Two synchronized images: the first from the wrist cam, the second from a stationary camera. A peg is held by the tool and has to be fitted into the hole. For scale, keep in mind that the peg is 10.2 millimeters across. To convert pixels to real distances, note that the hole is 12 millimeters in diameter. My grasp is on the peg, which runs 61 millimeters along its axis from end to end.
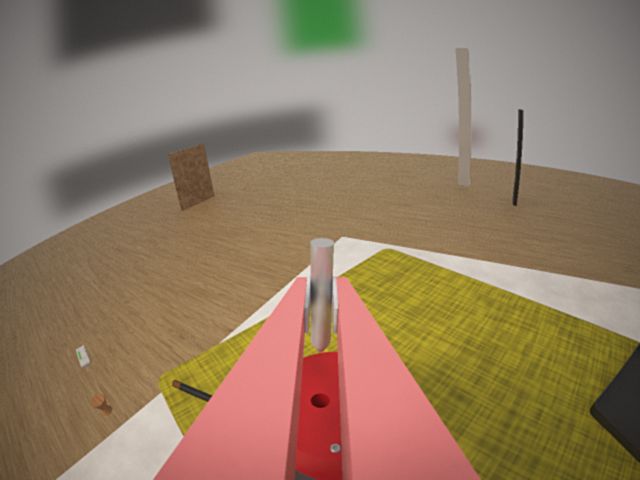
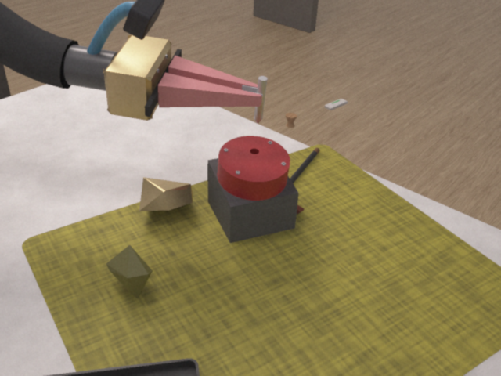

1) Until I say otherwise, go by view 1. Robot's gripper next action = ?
It's lined up and straight, so guide it straight in.
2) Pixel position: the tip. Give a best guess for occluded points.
(320, 349)
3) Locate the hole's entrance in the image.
(320, 400)
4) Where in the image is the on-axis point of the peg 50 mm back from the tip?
(321, 265)
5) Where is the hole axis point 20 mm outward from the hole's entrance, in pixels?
(320, 379)
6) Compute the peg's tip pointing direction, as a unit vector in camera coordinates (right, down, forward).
[-0.01, 0.93, 0.38]
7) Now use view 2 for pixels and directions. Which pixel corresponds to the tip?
(257, 122)
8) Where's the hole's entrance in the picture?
(254, 151)
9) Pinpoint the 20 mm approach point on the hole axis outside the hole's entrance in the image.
(256, 138)
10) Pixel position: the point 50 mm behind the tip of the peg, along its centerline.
(261, 86)
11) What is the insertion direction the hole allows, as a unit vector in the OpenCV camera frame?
[-0.09, 0.73, 0.68]
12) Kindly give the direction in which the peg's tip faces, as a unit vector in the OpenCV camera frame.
[-0.09, 0.74, 0.67]
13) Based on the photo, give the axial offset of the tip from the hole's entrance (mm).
44.8 mm
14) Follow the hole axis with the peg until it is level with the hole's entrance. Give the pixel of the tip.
(254, 151)
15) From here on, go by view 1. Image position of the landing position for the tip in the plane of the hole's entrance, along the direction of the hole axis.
(319, 401)
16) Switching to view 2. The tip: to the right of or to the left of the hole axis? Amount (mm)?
left, 0.3 mm
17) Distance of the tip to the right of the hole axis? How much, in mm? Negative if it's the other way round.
-0.3
